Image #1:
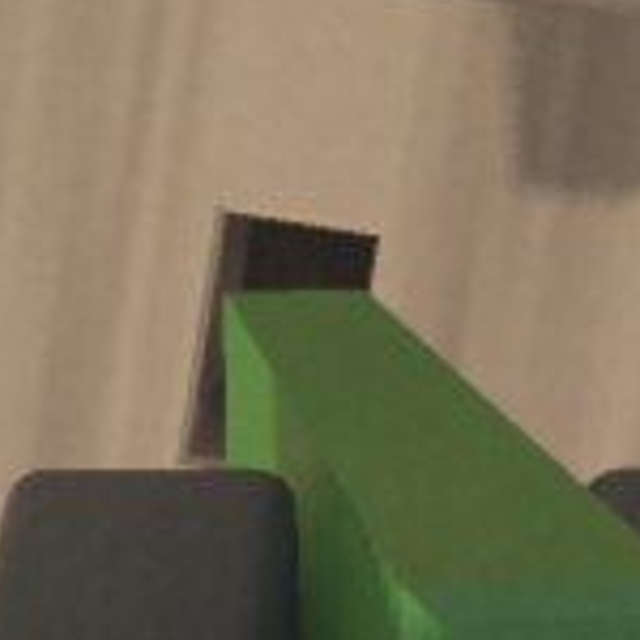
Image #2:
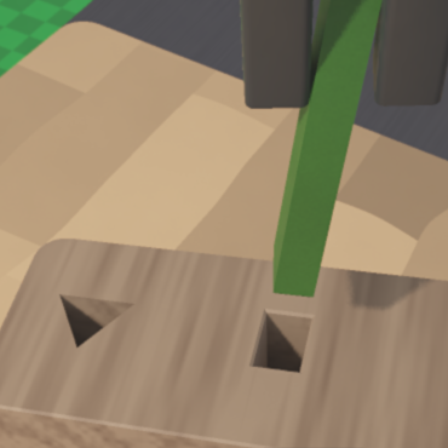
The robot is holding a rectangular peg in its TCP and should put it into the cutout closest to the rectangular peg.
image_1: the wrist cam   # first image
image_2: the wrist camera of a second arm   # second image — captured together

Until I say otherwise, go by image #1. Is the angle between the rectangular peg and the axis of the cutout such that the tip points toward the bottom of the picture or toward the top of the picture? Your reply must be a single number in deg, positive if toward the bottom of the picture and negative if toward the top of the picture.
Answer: 2
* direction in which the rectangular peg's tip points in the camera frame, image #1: [-0.13, -0.06, 0.99]
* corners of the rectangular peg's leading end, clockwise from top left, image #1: (239, 306), (349, 303), (351, 520), (241, 524)
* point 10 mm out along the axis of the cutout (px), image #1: (273, 373)
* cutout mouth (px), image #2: (282, 340)

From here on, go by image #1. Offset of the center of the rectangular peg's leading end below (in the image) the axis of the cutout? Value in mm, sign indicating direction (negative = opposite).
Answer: 0.4

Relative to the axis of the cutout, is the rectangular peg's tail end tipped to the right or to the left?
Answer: right

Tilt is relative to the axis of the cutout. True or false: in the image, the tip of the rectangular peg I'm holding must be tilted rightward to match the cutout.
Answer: True

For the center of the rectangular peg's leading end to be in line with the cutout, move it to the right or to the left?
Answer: left
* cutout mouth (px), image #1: (282, 347)
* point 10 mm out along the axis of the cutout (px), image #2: (282, 309)

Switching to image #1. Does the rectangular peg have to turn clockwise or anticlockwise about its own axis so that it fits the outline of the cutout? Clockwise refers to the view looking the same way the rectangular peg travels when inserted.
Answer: clockwise

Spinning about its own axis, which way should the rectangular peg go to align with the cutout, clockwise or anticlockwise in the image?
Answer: It should go clockwise.
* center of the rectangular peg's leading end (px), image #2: (292, 274)
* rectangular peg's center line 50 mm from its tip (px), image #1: (405, 598)
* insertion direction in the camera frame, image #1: [0.02, -0.10, 0.99]
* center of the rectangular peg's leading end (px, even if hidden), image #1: (295, 413)
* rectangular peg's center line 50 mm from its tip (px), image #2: (334, 75)
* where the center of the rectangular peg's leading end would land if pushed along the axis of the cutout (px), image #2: (291, 341)
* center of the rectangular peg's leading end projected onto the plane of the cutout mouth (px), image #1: (311, 353)
